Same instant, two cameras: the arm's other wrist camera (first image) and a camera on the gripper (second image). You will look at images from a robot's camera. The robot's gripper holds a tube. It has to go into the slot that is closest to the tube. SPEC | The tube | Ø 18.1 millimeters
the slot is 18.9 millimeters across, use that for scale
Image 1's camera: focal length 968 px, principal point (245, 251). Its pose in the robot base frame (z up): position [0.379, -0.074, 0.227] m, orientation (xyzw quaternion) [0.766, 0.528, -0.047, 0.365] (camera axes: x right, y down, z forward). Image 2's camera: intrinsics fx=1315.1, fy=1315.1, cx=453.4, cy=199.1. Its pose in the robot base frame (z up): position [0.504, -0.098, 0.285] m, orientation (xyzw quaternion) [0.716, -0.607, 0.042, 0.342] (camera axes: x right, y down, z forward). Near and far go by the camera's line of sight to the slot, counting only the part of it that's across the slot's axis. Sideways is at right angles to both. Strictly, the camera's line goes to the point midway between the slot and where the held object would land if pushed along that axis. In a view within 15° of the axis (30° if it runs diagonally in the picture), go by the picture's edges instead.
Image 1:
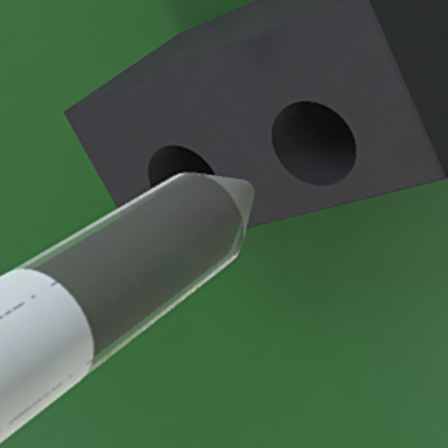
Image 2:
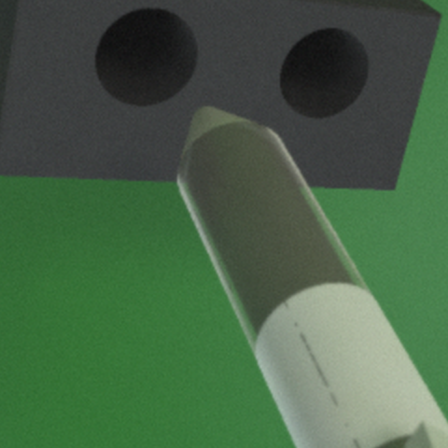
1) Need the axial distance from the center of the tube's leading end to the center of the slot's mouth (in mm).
22.4

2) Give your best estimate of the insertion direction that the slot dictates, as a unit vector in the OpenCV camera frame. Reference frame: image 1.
[0.46, -0.51, 0.73]

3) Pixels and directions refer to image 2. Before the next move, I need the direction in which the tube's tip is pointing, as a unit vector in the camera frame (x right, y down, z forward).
[-0.40, -0.56, 0.73]

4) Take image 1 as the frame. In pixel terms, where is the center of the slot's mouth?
(313, 144)

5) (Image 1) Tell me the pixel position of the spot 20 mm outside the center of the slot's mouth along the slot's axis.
(269, 189)

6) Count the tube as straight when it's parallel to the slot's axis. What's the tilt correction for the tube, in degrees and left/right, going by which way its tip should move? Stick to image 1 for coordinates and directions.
6.4° left

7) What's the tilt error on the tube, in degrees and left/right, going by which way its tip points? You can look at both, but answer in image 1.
6.4° right

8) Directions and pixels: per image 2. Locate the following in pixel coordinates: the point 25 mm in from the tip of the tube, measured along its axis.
(248, 200)

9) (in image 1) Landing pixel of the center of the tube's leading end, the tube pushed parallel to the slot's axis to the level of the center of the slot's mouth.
(294, 140)

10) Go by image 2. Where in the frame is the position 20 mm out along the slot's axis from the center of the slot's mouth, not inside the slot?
(182, 100)

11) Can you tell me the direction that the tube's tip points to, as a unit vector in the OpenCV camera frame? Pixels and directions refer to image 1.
[0.49, -0.38, 0.79]

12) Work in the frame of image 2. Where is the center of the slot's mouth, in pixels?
(147, 57)

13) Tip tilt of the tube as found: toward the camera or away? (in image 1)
As found, the tip is tilted 5.2° away from the camera.

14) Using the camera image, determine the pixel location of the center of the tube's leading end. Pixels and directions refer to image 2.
(206, 117)

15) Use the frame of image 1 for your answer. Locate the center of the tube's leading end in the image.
(244, 191)

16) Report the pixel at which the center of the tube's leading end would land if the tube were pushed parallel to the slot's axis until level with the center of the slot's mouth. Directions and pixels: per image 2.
(165, 69)

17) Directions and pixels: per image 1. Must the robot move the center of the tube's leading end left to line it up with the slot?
No

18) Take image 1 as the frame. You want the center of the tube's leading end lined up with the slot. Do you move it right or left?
Right

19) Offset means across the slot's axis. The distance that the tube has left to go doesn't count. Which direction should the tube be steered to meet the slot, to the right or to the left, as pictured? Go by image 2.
It should be steered to the left.
